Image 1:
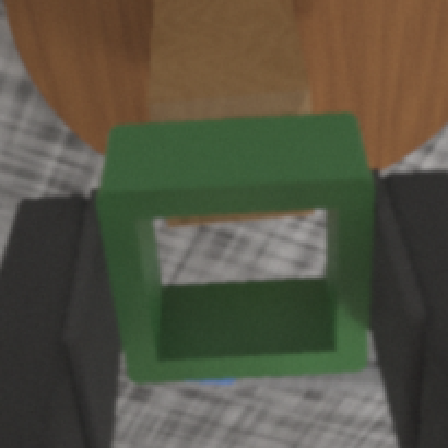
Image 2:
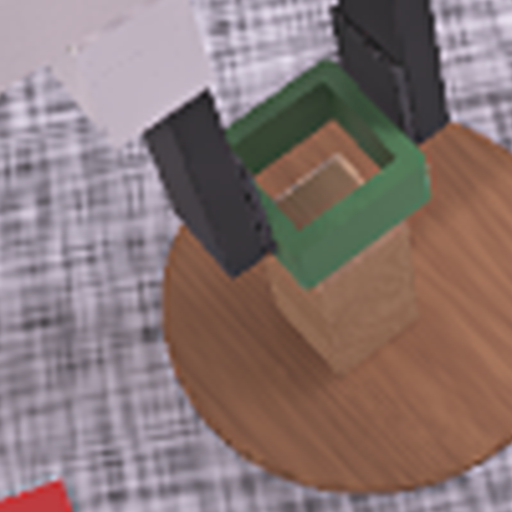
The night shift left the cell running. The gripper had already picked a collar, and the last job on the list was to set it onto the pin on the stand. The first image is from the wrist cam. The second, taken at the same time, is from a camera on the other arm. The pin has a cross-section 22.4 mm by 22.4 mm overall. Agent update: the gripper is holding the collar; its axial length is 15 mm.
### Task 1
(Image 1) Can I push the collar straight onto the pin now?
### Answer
Yes. It's lined up and straight, so slide it straight on.
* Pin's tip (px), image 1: (236, 170)
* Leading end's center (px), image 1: (239, 216)
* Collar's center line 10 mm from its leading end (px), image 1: (241, 265)
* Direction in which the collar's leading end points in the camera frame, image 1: [-0.03, -0.57, 0.82]
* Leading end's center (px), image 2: (322, 191)
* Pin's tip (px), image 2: (327, 216)
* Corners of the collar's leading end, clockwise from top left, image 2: (212, 184), (337, 95), (435, 197), (306, 293)
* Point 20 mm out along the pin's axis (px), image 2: (317, 167)
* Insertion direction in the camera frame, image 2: [0.02, 0.57, 0.82]
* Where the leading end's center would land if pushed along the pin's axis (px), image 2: (327, 216)
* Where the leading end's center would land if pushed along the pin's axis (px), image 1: (235, 170)

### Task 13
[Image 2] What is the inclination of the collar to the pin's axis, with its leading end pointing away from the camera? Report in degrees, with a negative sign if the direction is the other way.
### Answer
-1.0

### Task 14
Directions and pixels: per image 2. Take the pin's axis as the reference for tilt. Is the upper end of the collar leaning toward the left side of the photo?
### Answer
Yes

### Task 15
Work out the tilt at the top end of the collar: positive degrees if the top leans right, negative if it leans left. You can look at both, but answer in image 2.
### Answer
-2.1°
